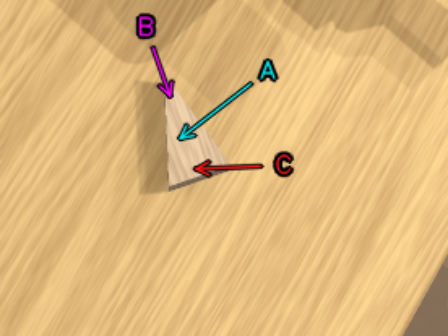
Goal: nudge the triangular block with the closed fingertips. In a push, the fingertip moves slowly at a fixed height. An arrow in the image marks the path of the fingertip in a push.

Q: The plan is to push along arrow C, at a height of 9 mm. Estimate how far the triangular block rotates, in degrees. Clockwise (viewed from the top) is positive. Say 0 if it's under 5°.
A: 21
